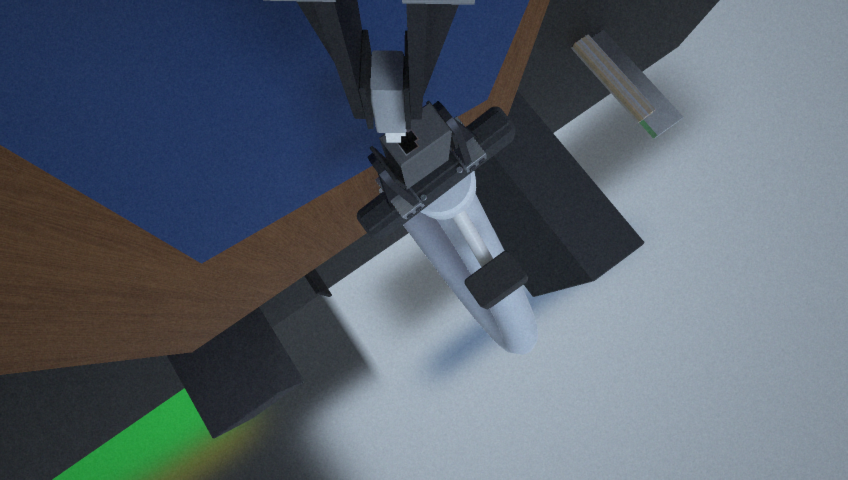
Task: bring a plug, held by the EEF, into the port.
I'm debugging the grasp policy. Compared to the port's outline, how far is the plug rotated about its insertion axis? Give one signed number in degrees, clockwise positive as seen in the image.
37°
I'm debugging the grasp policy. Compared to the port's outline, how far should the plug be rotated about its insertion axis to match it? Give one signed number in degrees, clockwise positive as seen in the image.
-37°
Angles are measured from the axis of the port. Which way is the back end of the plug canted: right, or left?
It's canted right.
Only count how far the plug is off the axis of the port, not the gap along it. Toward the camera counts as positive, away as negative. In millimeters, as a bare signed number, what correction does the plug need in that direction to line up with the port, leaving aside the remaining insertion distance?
-1.1
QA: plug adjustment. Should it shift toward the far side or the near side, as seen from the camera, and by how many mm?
Far side, 1.1 mm
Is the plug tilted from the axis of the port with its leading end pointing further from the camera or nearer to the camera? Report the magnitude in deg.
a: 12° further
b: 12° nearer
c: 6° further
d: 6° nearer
d
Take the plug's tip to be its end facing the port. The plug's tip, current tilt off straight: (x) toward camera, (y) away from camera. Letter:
x
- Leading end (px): (394, 131)
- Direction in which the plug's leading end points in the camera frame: [-0.01, 0.24, 0.97]
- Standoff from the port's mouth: 18.2 mm
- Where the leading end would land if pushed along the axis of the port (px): (397, 144)
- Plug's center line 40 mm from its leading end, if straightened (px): (384, 90)
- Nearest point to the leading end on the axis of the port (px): (402, 127)
